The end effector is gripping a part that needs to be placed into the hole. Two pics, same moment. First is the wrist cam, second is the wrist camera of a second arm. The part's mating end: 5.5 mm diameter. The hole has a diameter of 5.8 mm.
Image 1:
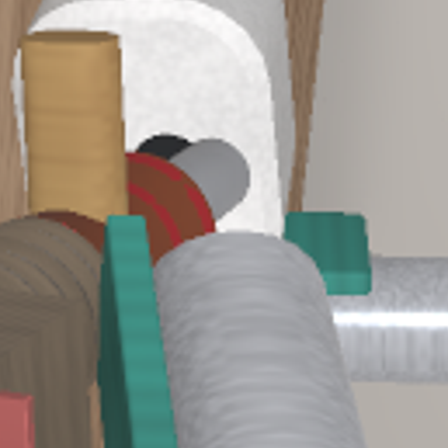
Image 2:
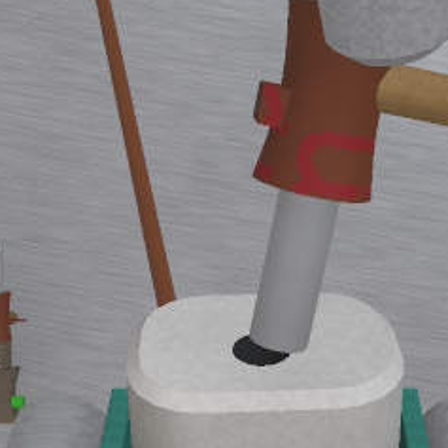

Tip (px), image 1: (216, 173)
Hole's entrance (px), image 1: (168, 167)
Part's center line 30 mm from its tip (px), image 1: (45, 301)
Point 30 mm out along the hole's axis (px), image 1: (106, 394)
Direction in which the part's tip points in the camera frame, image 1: [0.49, -0.12, 0.86]
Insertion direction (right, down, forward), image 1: [0.26, -0.33, 0.91]
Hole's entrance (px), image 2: (261, 349)
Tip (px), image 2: (278, 341)
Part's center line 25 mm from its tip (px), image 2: (335, 73)
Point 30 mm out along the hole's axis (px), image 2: (259, 47)
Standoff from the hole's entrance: 0.0034 m
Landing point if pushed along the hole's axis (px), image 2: (277, 373)
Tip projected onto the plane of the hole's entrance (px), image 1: (220, 152)

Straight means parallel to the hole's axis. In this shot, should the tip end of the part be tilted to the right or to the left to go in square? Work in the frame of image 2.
It should be tilted to the right.

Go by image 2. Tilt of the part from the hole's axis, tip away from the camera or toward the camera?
Toward

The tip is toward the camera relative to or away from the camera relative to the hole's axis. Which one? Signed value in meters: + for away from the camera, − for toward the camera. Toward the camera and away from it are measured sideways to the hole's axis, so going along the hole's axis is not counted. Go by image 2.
-0.0041

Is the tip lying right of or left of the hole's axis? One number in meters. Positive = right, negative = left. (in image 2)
0.0015

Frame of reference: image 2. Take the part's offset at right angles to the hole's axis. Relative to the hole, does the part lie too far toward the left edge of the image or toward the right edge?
It lies too far toward the right edge.
